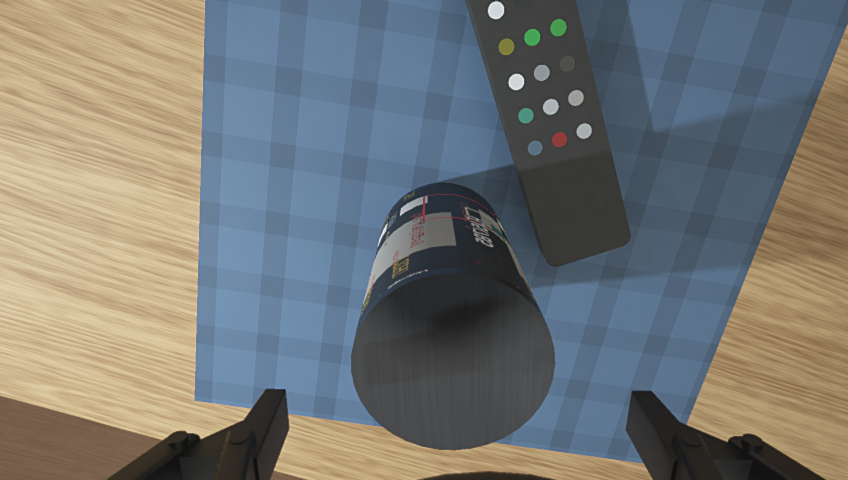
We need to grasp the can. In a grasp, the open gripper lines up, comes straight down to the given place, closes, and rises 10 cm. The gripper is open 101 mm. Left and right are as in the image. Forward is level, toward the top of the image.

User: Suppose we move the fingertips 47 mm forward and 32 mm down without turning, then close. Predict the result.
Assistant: The fingers miss it, and close on air.

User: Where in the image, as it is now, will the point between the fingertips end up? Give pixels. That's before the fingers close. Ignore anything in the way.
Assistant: (456, 227)
